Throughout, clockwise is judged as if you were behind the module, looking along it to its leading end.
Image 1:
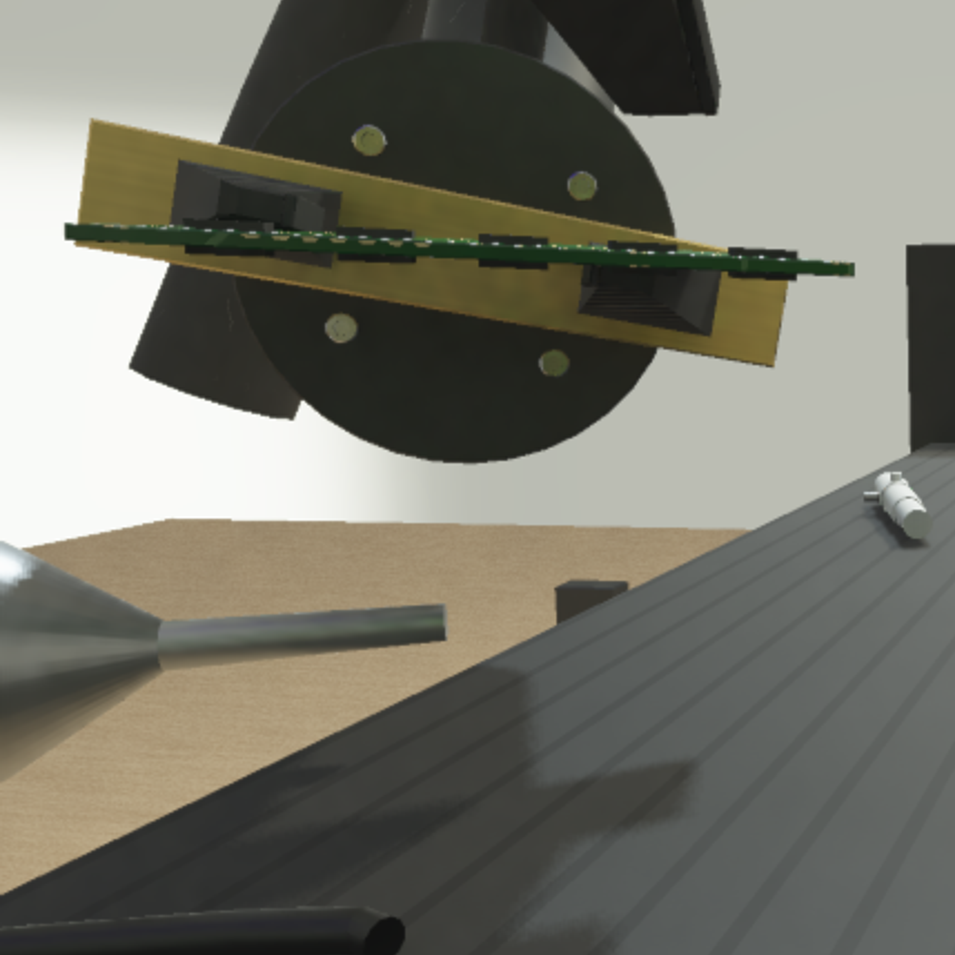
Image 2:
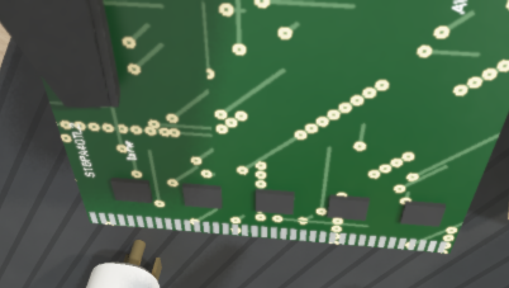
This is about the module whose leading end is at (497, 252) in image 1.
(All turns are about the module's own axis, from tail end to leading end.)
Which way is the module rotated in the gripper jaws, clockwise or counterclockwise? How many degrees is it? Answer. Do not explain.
clockwise, 9°
